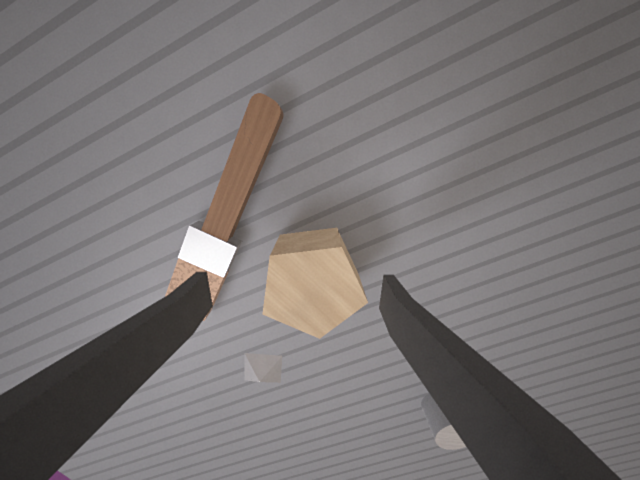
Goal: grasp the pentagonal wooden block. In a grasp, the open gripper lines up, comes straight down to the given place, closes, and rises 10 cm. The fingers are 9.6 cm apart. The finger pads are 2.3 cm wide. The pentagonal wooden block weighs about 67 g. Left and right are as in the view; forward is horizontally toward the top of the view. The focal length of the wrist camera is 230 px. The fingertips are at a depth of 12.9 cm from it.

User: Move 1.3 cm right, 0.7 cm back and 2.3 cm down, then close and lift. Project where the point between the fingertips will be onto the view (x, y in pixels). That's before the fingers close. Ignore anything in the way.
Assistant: (318, 281)

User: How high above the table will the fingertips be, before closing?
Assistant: 2.4 cm

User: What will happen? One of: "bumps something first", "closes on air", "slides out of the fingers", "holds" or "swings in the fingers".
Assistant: holds
